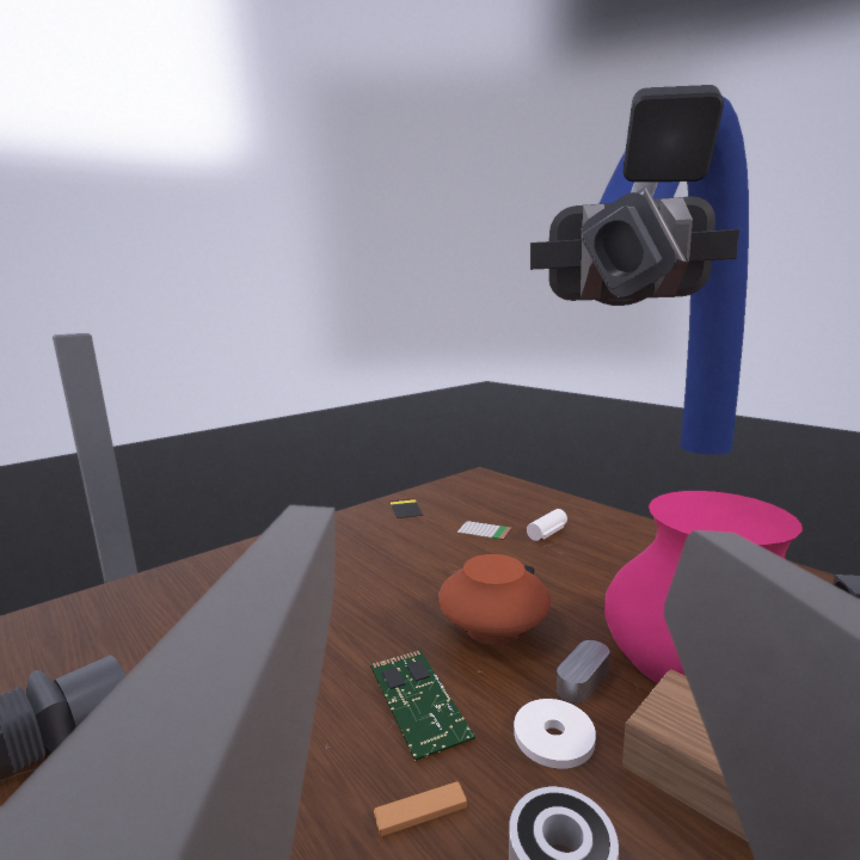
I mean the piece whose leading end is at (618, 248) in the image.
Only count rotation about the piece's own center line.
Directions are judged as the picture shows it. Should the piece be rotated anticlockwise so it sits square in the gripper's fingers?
No
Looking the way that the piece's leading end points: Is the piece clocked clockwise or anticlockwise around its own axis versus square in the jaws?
Clockwise
